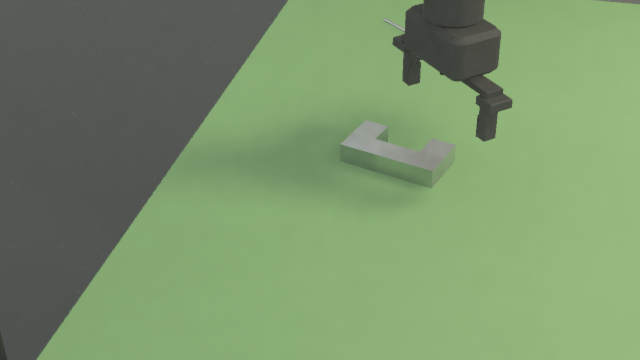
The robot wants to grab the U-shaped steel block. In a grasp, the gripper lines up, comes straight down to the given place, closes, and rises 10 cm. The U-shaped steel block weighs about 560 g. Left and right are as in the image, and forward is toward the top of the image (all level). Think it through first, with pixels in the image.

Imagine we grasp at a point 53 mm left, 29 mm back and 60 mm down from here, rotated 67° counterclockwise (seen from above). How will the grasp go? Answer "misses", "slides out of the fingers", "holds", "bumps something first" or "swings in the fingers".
Open fingertips: (331, 184) and (446, 177)
Their height above the table: 2 mm
Way in: clear.
The fingers overlap it by 17 mm from their tips.
They meet a corner or a slope.
That's too steep for friction to hold.
Answer: slides out of the fingers
